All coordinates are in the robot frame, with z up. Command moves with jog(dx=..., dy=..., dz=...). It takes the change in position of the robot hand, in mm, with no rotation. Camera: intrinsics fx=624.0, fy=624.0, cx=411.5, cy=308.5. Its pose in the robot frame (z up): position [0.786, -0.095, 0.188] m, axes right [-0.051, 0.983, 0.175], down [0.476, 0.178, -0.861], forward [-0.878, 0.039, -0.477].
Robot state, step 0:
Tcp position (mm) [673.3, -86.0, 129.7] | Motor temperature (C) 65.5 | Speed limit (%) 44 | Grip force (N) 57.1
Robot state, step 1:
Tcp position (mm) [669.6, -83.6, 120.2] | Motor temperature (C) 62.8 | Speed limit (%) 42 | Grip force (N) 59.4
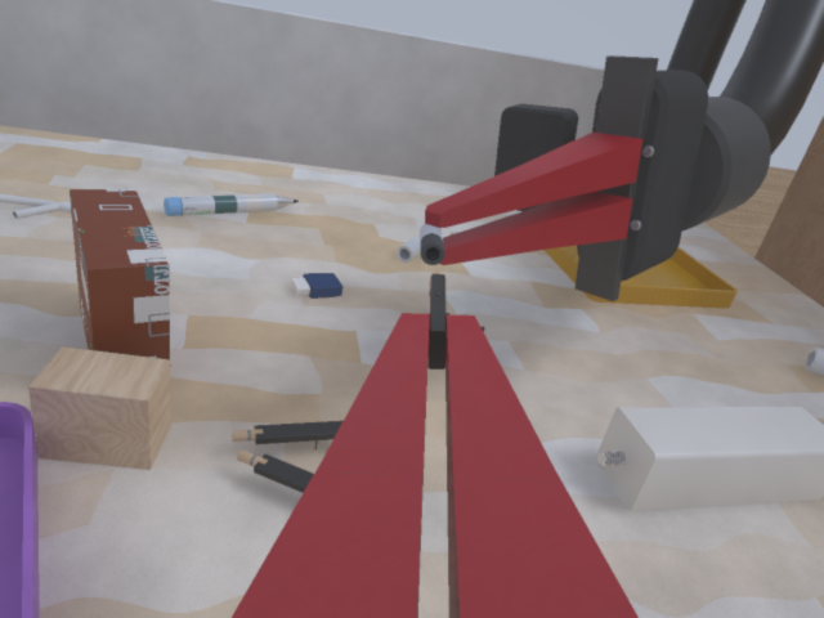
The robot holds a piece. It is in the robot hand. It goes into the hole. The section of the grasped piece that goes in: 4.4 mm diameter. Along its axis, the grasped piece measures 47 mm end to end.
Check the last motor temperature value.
62.8 C
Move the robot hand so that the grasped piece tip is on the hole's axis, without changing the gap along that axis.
jog(dx=0.2, dy=0.2, dz=-3.1)
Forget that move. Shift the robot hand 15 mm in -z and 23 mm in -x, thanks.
jog(dx=-23.0, dy=0.0, dz=-15.0)
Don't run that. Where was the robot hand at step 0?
[673.3, -86.0, 129.7]
